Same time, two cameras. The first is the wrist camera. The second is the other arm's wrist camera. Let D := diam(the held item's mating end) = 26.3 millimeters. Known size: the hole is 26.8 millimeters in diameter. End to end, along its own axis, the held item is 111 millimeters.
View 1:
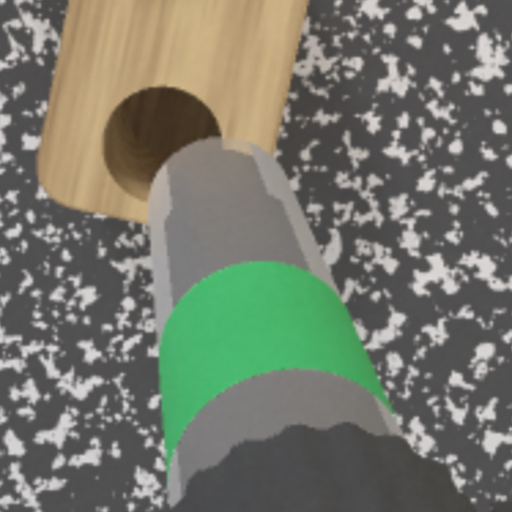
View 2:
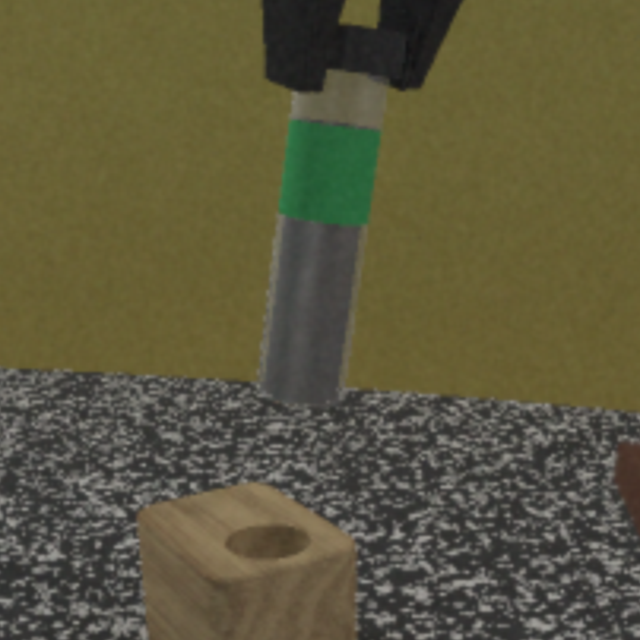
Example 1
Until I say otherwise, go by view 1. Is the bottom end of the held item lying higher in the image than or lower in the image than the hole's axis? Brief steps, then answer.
Tip at [220, 204], hole at [162, 145]
Gap along the axis ≈ 44.4 mm
Pushed straight in, it lands at [223, 151]
Its miss has a component of 5.5 px toward the bottom of the picture
Scale that way ≈ 4.43 px/mm
Offset = 5.5 / 4.43 = 1.2 mm
Final answer: Lower
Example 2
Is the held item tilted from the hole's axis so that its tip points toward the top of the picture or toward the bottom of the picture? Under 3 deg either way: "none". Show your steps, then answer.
Tip at [220, 204]
50 mm back along its center line: [253, 335]
If it were straight, that would be at [214, 302]
The difference has a component of 34.4 px toward the bottom of the picture
At about 7.1 px/mm, that's 34.4 / 7.1 = 4.8 mm
Its rear end leans asin(4.8 / 50) = 6° that way, so its tip points toward the top of the picture
Final answer: Up
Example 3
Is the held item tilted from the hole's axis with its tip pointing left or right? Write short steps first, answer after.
Tip at [220, 204]
50 mm back along its center line: [253, 335]
If it were straight, that would be at [214, 302]
The difference has a component of 39.4 px right
At about 7.34 px/mm, that's 39.4 / 7.34 = 5.4 mm
Its rear end leans asin(5.4 / 50) = 6° that way, so its tip points left
Final answer: Left
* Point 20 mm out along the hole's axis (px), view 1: [155, 166]
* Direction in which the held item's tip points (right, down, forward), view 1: [-0.09, -0.18, 0.98]
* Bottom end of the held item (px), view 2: [299, 396]
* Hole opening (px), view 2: [268, 541]
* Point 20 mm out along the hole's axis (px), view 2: [265, 481]
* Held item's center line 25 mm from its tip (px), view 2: [310, 316]
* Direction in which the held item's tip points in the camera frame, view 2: [-0.13, 0.91, 0.40]
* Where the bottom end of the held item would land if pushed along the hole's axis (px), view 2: [303, 530]
